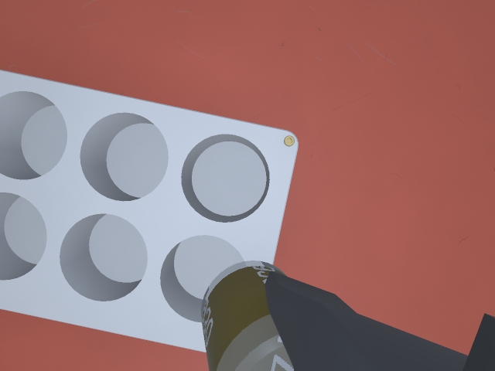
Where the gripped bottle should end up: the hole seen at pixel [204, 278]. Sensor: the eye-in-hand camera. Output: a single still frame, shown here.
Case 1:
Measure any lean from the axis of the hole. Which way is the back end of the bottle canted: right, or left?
It's canted right.

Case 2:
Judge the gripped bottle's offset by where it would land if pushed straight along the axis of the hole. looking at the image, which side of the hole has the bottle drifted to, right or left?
right

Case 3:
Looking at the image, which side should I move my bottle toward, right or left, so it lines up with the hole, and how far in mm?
Left, 24.2 mm
